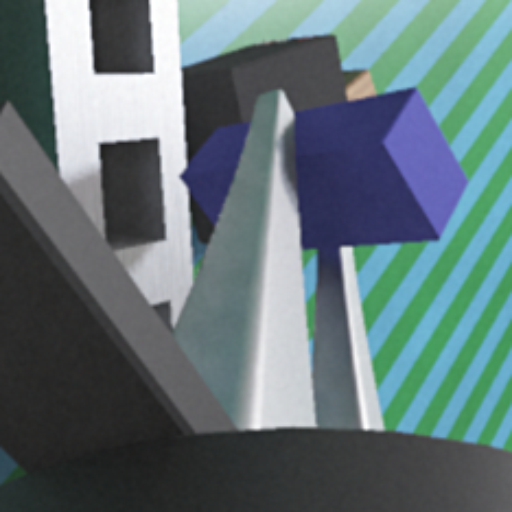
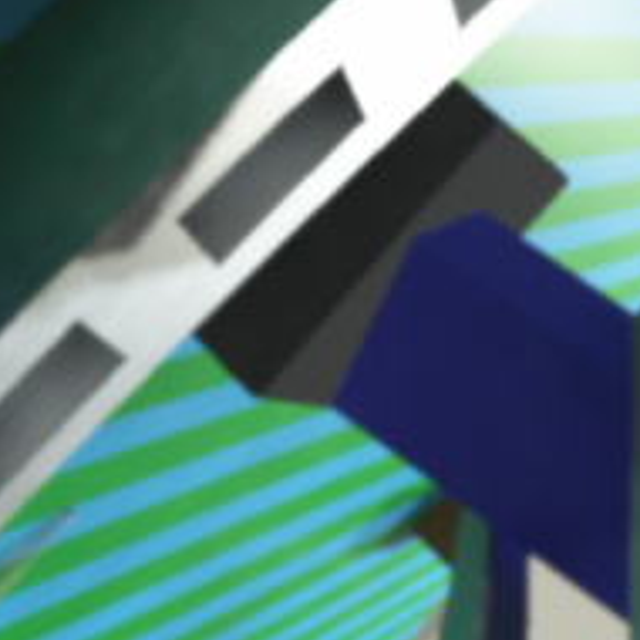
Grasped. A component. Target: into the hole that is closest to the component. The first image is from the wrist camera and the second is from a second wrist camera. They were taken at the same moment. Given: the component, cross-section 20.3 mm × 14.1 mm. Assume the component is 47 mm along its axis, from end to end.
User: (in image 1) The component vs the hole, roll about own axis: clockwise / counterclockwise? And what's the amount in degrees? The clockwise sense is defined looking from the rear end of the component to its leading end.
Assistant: 35.1 deg counterclockwise
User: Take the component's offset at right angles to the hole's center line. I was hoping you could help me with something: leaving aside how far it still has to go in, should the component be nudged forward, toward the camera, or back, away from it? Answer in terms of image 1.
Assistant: forward
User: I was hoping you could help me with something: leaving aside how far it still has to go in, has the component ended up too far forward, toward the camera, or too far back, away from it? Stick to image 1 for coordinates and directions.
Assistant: back
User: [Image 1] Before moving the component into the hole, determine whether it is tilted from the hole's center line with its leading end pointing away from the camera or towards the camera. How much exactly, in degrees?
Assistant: 1.5 deg away
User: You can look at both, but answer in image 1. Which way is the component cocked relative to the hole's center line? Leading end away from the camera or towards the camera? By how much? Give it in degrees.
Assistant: 1.5 deg away
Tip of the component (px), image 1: [226, 191]
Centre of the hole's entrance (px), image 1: [133, 193]
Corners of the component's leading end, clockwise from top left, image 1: [216, 128], [270, 205], [235, 254], [176, 176]
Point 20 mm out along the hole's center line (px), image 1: [202, 197]
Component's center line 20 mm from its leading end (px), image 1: [302, 181]
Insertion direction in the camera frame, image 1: [-0.76, -0.04, 0.65]
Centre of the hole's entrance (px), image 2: [277, 167]
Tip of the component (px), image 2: [404, 306]
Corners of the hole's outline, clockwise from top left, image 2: [174, 220], [342, 57], [370, 120], [217, 269]
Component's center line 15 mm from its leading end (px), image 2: [527, 393]
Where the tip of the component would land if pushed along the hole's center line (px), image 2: [297, 203]
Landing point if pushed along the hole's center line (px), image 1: [172, 188]
